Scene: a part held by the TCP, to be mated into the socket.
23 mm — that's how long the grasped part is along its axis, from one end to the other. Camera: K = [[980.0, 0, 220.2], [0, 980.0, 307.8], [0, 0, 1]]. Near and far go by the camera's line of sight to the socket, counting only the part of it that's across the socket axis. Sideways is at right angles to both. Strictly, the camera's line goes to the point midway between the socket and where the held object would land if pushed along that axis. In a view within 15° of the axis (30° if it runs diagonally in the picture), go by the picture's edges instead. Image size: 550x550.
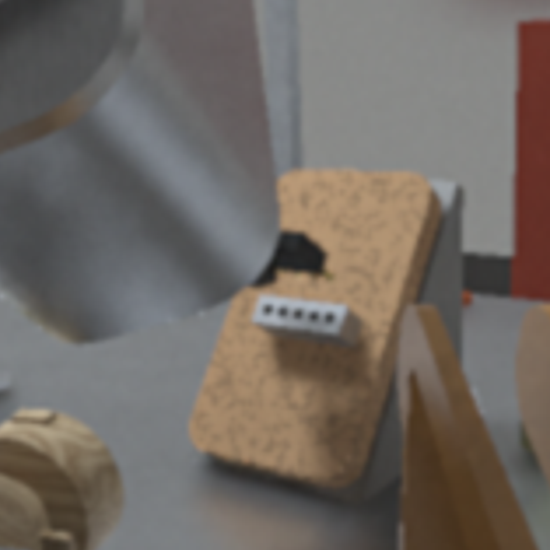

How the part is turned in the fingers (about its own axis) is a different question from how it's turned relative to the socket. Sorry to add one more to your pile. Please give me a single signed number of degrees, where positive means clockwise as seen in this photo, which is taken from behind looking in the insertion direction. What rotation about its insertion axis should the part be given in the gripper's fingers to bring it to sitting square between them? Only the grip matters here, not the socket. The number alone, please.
-29.2
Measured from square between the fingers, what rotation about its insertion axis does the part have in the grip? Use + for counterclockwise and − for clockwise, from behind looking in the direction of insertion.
-29.2°
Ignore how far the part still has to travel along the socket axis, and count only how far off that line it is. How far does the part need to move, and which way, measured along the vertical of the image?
8.4 mm toward the bottom
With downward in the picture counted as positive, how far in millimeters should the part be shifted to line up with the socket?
+8.4 mm
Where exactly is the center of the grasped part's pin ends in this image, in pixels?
(299,274)
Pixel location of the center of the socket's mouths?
(297,313)
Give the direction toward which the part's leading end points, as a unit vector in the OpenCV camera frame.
[0.53, 0.38, 0.76]
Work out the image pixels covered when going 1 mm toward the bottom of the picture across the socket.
3.7
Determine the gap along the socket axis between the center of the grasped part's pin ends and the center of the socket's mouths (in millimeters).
7.5
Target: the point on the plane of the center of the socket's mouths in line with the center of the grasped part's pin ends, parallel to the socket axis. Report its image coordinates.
(312,285)
